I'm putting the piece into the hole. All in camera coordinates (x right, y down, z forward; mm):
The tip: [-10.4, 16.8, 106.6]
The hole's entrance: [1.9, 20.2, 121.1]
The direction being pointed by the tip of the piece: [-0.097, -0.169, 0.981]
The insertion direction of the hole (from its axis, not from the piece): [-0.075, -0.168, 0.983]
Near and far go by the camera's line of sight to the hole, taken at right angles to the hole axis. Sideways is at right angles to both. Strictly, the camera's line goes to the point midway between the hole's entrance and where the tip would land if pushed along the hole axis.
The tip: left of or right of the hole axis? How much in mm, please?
Left, 12.6 mm

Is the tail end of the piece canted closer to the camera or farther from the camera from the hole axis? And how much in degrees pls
0°

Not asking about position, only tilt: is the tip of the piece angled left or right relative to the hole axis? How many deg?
Left, 1°

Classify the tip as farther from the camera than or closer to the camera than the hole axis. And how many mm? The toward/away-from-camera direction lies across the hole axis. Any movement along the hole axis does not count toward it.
Closer, 7.2 mm
